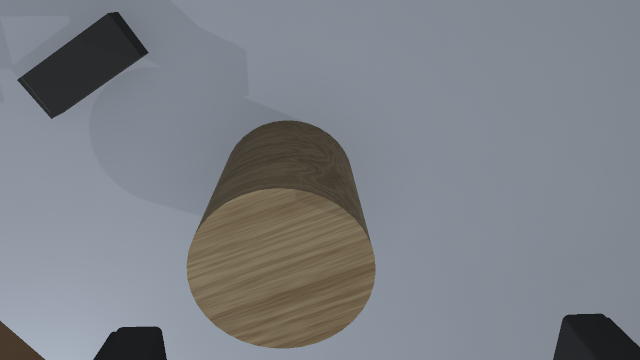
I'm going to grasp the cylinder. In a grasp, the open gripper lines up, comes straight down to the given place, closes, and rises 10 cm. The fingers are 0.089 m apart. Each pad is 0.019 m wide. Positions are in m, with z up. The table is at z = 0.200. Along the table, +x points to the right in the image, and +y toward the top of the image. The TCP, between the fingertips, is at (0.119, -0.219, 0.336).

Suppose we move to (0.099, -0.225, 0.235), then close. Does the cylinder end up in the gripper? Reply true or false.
true

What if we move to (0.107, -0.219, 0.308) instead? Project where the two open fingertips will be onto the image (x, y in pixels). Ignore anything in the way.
(152, 292) and (465, 283)

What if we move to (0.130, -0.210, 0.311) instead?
(230, 267) and (556, 258)

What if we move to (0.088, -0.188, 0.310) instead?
(58, 194) and (410, 187)
